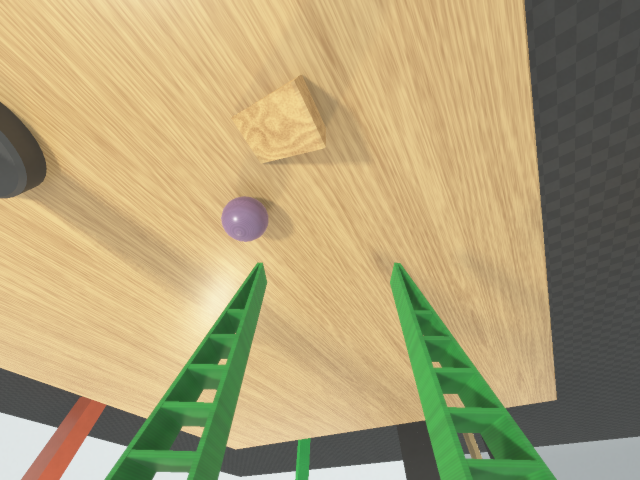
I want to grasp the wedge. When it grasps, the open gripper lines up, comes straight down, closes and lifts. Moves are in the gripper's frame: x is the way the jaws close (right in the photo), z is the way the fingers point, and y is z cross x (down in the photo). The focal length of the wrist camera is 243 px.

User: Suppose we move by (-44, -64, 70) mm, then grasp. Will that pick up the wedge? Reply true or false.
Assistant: false

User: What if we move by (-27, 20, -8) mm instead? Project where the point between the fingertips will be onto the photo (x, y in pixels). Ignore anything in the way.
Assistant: (279, 307)

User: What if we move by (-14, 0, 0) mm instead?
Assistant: (302, 272)

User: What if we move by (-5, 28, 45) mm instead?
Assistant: (321, 256)
